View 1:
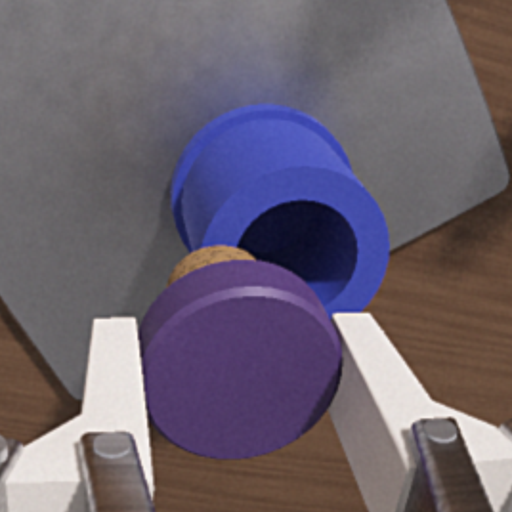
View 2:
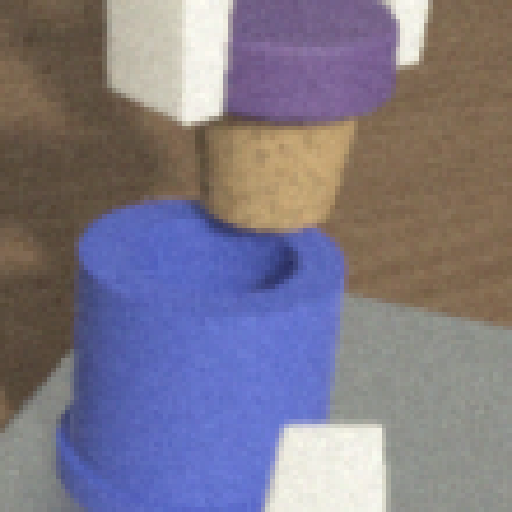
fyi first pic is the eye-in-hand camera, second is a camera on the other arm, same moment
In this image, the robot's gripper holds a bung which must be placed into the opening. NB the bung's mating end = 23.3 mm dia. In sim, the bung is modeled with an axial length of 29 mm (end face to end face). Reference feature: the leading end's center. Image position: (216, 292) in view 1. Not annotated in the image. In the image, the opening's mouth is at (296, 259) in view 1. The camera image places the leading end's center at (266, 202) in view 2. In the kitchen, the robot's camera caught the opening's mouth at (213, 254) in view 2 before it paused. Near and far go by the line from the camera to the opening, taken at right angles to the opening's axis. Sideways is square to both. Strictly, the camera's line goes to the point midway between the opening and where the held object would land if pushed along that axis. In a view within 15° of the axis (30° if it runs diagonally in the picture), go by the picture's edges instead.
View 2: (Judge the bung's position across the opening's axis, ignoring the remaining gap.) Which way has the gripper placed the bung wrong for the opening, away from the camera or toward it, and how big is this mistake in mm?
Away from the camera, 15 mm.
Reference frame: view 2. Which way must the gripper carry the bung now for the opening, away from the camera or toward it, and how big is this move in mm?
Toward the camera, 15 mm.
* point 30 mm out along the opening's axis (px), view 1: (339, 344)
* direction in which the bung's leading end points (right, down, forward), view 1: [0.02, -0.46, 0.89]
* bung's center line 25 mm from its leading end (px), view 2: (282, 38)
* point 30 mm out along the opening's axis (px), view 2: (230, 49)
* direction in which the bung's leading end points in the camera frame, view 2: [-0.10, 0.88, 0.46]
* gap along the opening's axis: 2 mm
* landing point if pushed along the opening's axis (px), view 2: (265, 215)
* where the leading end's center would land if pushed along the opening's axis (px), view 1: (215, 287)
